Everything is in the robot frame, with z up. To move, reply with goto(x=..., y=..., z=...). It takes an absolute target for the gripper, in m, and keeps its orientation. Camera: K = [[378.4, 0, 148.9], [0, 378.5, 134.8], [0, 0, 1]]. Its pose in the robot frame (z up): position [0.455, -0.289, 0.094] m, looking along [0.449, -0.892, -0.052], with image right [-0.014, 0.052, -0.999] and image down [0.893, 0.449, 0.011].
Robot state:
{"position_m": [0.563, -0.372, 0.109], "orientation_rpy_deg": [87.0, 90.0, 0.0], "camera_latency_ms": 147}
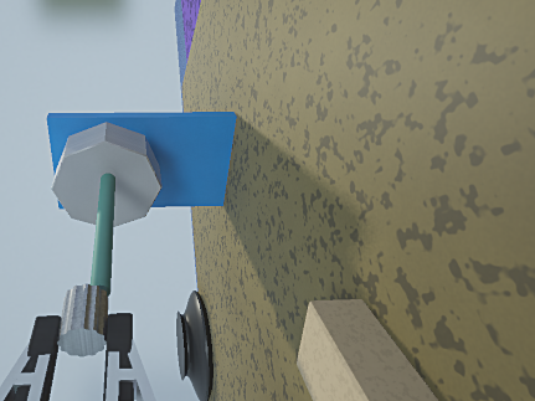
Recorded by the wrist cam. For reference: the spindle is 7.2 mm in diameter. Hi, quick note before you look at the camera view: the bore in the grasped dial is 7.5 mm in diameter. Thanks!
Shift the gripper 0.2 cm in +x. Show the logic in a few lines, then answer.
Now at [0.563, -0.372, 0.109]
Move by [0.002, 0.000, 0.000]
x: 0.563 + 0.002 = 0.565
y: -0.372 + 0.000 = -0.372
z: 0.109 + 0.000 = 0.109
=> goto(x=0.565, y=-0.372, z=0.109)
